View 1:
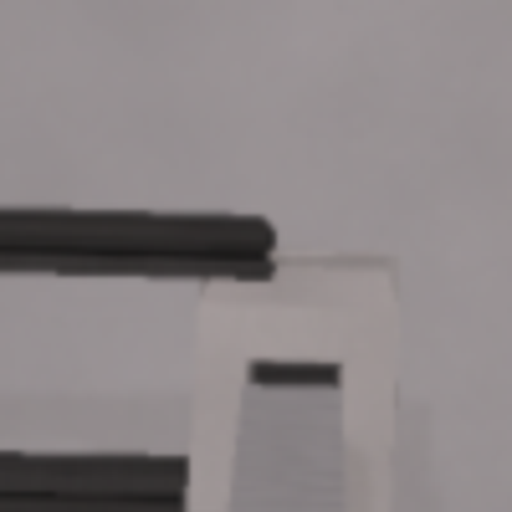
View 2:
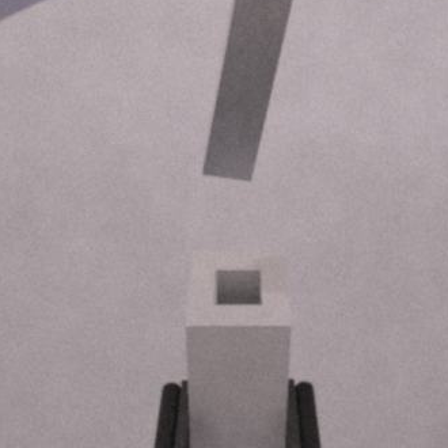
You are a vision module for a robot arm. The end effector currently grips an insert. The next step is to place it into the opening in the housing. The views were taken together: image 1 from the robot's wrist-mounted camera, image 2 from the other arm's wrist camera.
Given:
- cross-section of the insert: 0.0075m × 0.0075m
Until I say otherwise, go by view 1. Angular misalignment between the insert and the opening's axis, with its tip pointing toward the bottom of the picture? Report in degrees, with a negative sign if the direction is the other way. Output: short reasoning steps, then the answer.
Tip at (290, 437)
10 mm back along its center line: (288, 487)
If it were straight, that would be at (288, 461)
The difference has a component of 26.4 px toward the bottom of the picture
At about 15.21 px/mm, that's 26.4 / 15.21 = 1.7 mm
Its back end leans asin(1.7 / 10) = 10° that way, so its tip points toward the top of the picture
=> -10
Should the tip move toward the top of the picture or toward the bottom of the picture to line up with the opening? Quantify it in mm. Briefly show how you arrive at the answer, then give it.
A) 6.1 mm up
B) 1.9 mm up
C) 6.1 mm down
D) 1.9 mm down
Tip at (290, 437), opening at (293, 412)
Gap along the axis ≈ 25.6 mm
Pushed straight in, it lands at (293, 388)
Its miss has a component of 24.3 px toward the top of the picture
Scale that way ≈ 12.49 px/mm
Offset = 24.3 / 12.49 = 1.9 mm
=> D
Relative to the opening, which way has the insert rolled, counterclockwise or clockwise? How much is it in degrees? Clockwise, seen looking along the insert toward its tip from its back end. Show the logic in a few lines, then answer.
Across its tip, its midline runs from (239, 436) to (341, 439)
Matched to the opening, that would run from (239, 436) to (341, 439)
So it's rolled about 0°
=> 0°
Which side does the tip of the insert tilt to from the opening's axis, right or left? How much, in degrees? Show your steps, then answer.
Tip at (290, 437)
10 mm back along its center line: (288, 487)
If it were straight, that would be at (288, 461)
The difference has a component of 0.5 px left
At about 14.23 px/mm, that's 0.5 / 14.23 = 0.0 mm
Its back end leans asin(0.0 / 10) = 0° that way
=> 0°
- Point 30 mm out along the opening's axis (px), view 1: (289, 476)
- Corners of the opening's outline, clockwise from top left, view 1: (249, 361), (341, 365), (337, 463), (244, 460)
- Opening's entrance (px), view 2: (238, 285)
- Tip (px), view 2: (227, 163)
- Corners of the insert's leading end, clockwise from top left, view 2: (204, 146), (250, 153), (251, 181), (202, 174)
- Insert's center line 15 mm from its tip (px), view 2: (244, 80)
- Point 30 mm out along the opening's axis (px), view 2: (239, 139)
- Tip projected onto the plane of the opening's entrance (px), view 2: (227, 285)
